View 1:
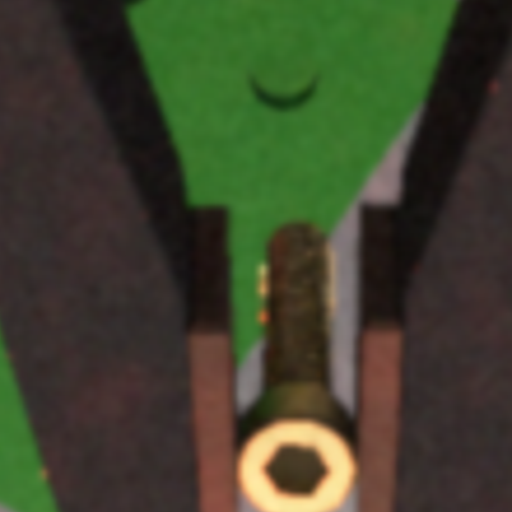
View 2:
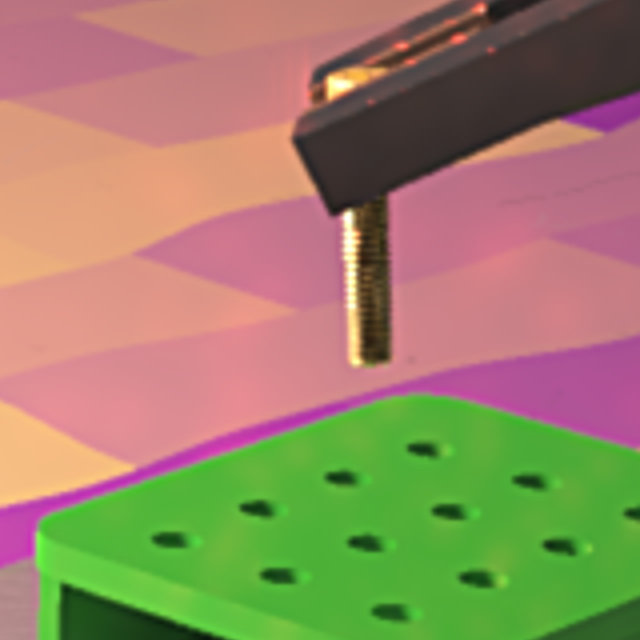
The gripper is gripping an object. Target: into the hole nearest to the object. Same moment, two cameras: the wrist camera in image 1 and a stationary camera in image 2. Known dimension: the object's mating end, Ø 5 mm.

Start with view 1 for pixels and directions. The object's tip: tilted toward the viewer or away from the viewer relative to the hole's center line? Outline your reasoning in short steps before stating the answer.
If it were straight, the object would be seen about 20° from end-on
It's seen about 25° from end-on
Its back end leans 25 - 20 = 5° away from the viewer, so its tip points toward the viewer
Final answer: toward

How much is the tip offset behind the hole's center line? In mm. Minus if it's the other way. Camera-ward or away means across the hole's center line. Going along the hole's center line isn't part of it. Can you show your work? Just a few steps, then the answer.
View 1: tip at (298, 249), hole at (283, 77)
View 2: tip at (371, 361), hole at (396, 612)
Let g be the gap along the axis, d the offset away from view 1's camera, and s the offset to the right in view 1
s ≈ 1.2 mm
In view 1 it looks 12.3 mm out along the axis: 0.27 g + 0.96 d - 0.01 s = 12.3
In view 2 it looks 27.2 mm out along the axis: 0.94 g + 0.02 d - 0.35 s = 27.2
Solving: g = 29.3 mm, d = 4.6 mm
Final answer: 4.6

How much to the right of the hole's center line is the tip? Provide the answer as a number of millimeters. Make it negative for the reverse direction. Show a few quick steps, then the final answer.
Tip at (298, 249), hole at (283, 77)
Gap along the axis ≈ 29.4 mm
Pushed straight in, it lands at (297, 129)
Its miss has a component of 13.8 px to the right
Scale that way ≈ 11.88 px/mm
Offset = 13.8 / 11.88 = 1.2 mm
Final answer: 1.2

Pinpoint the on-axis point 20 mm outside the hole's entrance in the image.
(282, 150)

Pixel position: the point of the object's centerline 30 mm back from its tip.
(296, 453)

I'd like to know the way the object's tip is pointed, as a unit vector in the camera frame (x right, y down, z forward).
[0.01, -0.55, 0.83]

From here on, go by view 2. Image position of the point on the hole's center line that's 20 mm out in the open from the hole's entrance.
(408, 442)

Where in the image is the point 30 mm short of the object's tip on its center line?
(364, 94)

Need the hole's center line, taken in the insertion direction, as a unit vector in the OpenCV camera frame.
[-0.01, 0.94, 0.35]

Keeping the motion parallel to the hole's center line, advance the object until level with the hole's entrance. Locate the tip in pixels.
(354, 612)

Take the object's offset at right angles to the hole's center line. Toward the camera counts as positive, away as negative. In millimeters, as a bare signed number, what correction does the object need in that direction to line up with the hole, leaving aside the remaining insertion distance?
-0.9

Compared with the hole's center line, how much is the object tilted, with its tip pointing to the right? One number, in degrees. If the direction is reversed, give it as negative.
5
